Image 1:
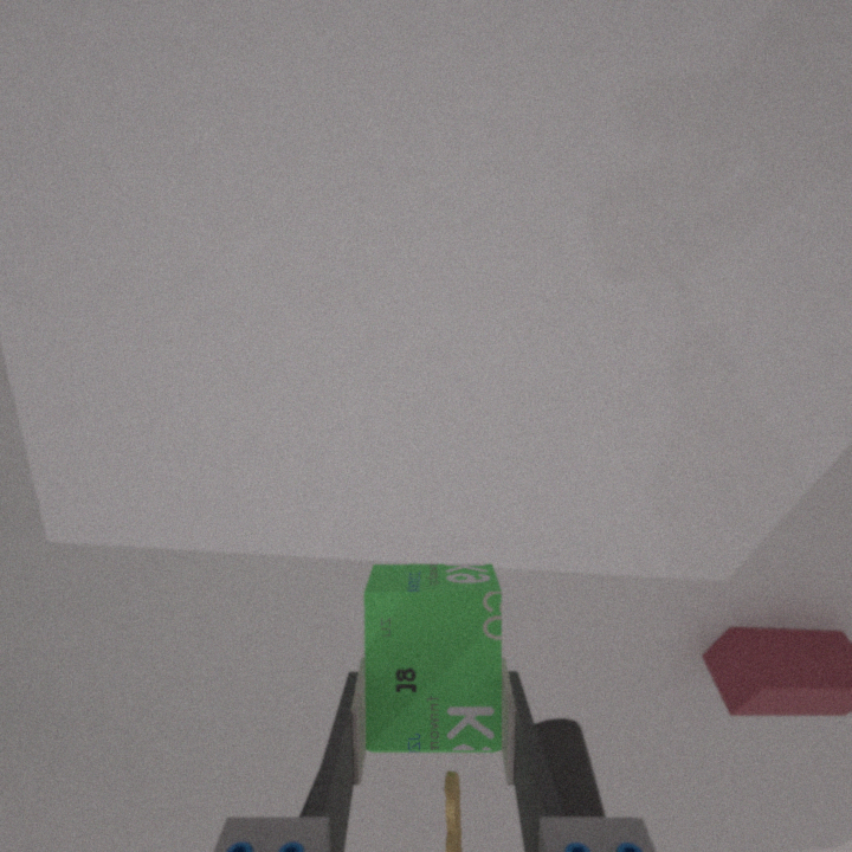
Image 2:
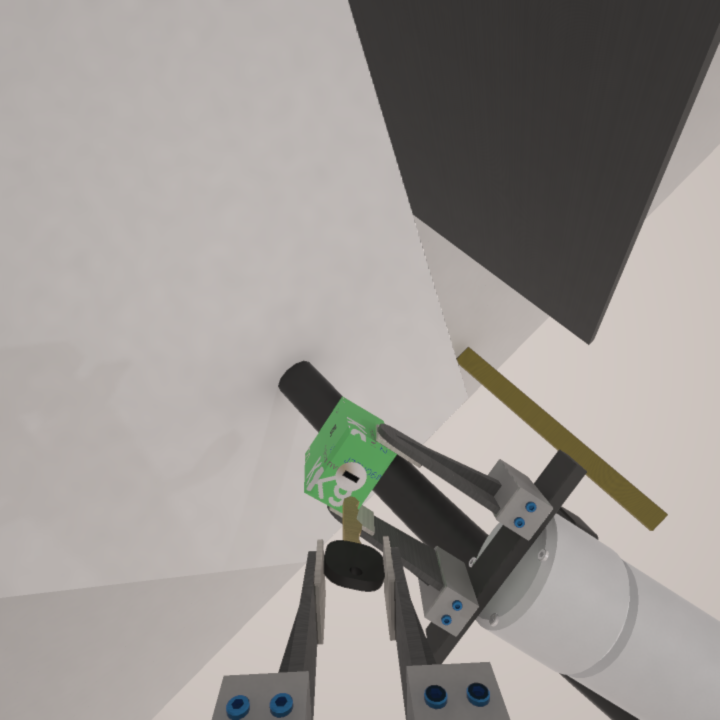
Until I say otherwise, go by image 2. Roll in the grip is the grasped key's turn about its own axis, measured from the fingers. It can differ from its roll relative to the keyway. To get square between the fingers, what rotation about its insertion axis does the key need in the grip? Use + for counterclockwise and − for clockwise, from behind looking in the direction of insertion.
16.1°

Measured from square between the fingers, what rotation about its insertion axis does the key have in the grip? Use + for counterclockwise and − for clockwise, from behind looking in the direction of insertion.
-16.1°

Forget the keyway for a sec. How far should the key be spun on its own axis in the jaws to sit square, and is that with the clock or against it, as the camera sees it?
16.1 degrees against the clock

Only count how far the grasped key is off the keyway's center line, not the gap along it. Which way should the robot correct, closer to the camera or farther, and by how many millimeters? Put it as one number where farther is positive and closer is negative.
-4.5 mm

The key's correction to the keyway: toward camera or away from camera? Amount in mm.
Toward camera, 4.5 mm.

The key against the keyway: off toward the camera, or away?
away

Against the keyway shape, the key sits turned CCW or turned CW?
CCW

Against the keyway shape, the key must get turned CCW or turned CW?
CW

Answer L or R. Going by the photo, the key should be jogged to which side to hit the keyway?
R

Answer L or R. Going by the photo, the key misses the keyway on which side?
L

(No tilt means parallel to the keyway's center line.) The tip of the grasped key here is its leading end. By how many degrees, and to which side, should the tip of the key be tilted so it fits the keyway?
3.3° to the left

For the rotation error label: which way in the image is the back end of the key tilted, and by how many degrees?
Left, 3.3°
